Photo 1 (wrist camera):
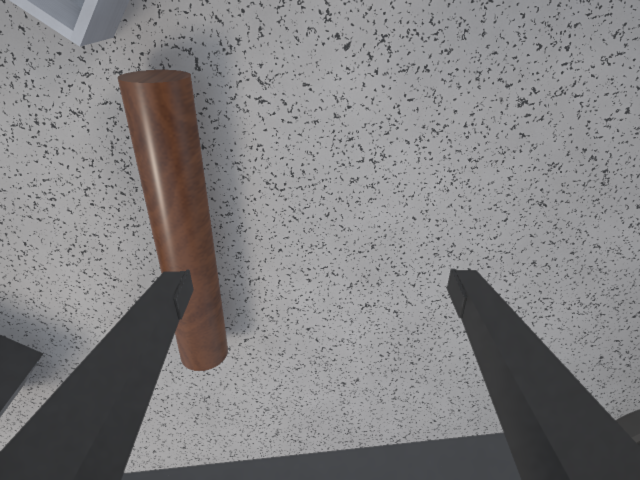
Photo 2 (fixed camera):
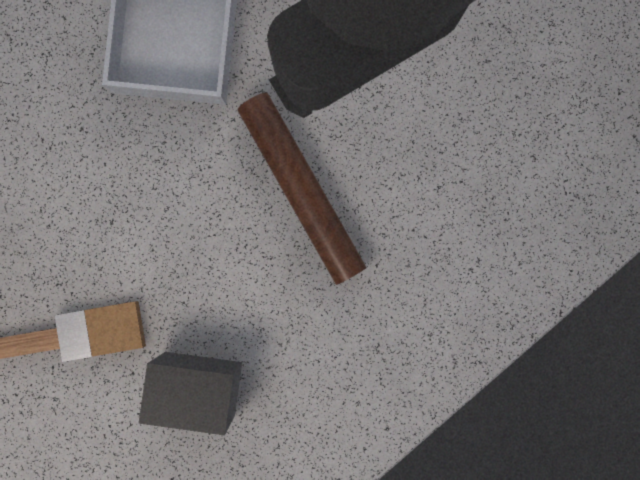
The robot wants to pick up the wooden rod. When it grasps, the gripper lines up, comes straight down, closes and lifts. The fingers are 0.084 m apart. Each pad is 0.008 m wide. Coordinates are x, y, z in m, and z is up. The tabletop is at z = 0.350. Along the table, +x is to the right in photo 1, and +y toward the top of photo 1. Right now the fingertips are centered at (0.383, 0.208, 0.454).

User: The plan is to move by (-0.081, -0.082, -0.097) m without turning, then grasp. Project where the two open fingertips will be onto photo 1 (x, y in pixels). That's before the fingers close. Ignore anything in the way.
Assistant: (123, 290) and (257, 289)

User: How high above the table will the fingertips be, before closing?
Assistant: 0.007 m

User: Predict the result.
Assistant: It's held firmly, and lifts cleanly.

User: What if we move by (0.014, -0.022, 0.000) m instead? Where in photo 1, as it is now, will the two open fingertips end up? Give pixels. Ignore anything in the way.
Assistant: (241, 329) and (477, 328)

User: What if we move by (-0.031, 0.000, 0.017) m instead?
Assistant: (70, 315) and (357, 314)
